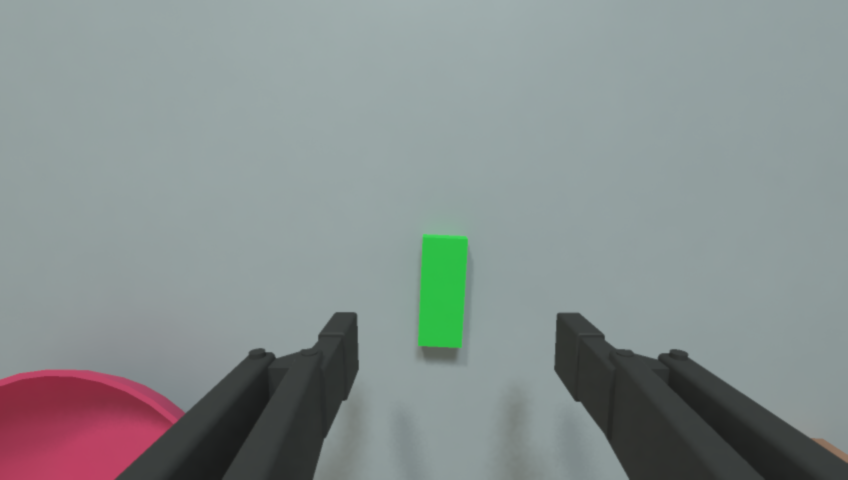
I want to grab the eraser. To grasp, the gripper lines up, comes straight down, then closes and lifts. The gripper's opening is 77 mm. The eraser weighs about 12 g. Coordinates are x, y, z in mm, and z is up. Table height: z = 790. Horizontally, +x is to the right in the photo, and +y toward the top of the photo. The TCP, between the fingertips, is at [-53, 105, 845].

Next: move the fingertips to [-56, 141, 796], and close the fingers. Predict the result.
It's held firmly, and lifts cleanly.

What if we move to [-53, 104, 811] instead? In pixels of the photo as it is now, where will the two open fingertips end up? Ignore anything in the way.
[371, 315] and [532, 315]

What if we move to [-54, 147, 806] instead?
[368, 224] and [530, 223]

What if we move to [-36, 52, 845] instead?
[402, 463] and [590, 465]
